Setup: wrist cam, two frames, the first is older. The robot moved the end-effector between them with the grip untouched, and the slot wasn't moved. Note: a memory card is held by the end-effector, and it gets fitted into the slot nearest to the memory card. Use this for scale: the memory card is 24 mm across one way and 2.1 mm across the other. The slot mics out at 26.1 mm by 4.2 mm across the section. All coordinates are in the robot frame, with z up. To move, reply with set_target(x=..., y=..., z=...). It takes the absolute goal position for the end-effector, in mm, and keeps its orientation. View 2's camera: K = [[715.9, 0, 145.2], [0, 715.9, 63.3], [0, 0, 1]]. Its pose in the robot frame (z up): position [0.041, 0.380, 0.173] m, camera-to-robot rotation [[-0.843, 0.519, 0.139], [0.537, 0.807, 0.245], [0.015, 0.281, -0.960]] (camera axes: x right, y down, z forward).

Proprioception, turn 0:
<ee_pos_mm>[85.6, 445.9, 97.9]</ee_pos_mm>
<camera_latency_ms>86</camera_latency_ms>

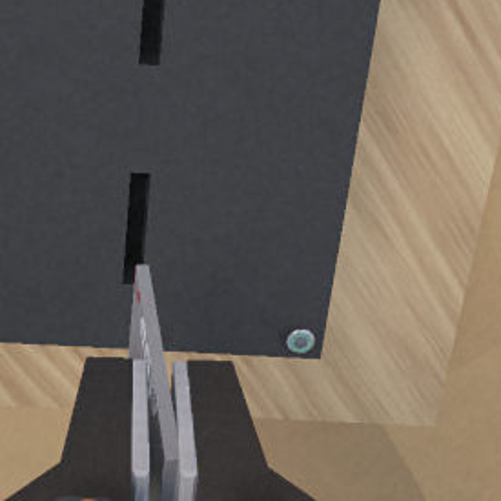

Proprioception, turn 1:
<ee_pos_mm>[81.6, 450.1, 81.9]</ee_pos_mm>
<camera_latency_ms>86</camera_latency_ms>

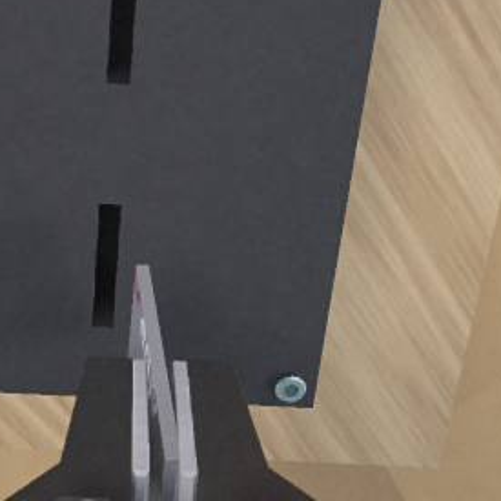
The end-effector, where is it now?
[81.6, 450.1, 81.9]
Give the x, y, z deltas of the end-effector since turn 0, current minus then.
[-4.0, 4.2, -16.0]
